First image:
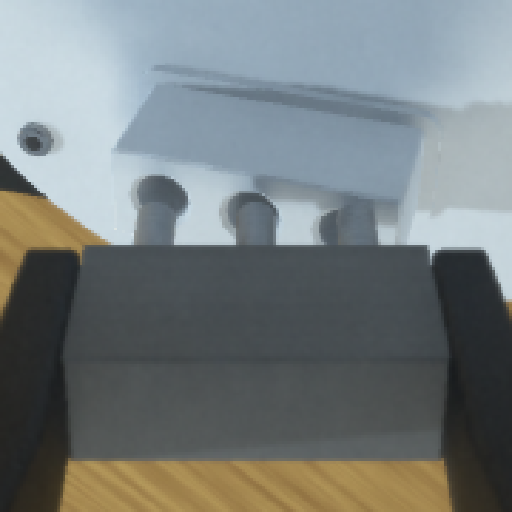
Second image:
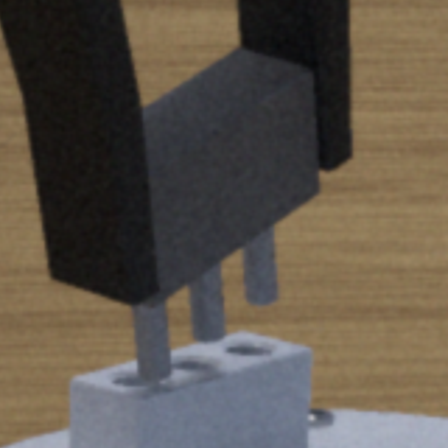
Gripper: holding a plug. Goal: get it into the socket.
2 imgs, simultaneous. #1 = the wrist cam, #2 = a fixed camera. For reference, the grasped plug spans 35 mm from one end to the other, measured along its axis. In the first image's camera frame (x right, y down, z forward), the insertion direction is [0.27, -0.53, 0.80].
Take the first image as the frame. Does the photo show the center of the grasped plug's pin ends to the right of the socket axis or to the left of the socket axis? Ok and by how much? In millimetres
right, 1 mm
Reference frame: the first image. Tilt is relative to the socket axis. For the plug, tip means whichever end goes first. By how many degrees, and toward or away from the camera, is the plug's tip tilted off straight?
11 degrees, away from the camera.
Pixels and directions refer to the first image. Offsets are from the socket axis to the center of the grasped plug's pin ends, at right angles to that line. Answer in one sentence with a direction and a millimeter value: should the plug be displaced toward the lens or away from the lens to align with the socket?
It should be displaced 5 mm away from the lens.
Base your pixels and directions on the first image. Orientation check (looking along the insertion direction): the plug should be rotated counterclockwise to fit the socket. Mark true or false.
False
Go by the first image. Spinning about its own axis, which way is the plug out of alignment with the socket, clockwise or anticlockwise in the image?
It's out anticlockwise.
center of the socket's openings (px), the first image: (251, 218)
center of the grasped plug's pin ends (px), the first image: (255, 218)
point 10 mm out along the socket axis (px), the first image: (228, 267)
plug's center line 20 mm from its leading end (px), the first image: (255, 319)
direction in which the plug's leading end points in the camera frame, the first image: [0.00, -0.47, 0.88]
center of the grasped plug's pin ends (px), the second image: (209, 334)
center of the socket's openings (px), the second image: (193, 362)
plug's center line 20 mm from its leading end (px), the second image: (199, 208)
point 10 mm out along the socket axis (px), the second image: (195, 293)
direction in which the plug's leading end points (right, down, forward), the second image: [0.07, 0.85, 0.52]
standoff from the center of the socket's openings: 5 mm
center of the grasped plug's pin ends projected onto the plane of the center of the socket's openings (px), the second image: (208, 371)
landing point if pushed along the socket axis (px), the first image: (267, 192)
